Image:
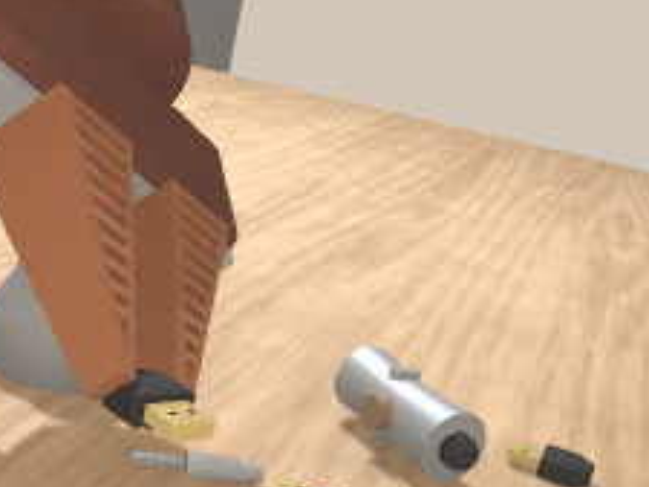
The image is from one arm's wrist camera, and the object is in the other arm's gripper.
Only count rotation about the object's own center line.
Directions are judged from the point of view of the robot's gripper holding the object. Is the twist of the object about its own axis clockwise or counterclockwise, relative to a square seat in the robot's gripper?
clockwise

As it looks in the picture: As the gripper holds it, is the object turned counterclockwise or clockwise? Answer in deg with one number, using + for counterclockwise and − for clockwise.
+28

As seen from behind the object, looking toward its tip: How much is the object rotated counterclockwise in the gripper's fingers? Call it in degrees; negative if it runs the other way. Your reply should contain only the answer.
-28

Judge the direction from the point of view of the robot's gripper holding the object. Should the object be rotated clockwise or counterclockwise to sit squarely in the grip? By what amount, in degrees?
28 degrees counterclockwise
